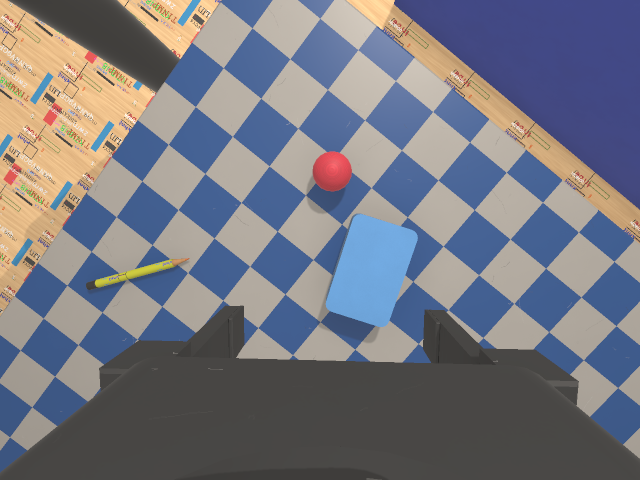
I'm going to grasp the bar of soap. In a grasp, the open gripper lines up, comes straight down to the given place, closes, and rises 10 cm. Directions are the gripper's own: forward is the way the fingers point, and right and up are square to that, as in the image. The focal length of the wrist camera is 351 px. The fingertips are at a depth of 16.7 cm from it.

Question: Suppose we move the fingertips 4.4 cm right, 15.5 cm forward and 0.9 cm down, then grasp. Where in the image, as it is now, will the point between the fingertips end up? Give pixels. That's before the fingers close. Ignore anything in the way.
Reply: [381, 278]

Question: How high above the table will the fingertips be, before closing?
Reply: 0.5 cm

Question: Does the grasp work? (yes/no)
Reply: no

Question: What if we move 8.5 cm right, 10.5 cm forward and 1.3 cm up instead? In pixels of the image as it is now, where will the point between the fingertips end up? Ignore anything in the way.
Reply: [446, 264]

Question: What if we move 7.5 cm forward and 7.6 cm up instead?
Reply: [334, 176]

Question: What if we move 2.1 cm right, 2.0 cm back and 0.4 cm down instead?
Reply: [382, 353]

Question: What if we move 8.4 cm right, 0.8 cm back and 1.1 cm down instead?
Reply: [520, 360]

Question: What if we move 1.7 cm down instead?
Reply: [332, 361]

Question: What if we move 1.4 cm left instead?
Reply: [302, 326]

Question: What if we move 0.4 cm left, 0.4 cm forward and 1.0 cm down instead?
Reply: [323, 344]

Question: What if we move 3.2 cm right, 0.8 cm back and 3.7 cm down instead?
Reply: [401, 412]
